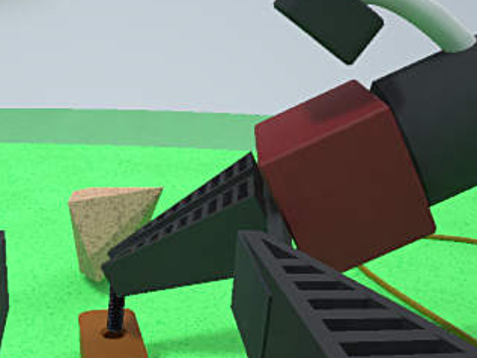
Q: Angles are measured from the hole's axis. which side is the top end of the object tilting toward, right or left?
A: right

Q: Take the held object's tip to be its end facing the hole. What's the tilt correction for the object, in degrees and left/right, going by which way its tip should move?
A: 5° right

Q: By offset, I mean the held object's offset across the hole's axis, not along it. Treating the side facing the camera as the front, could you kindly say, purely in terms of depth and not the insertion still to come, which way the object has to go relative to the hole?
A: Toward the front

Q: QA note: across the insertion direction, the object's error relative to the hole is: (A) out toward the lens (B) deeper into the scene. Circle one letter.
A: B
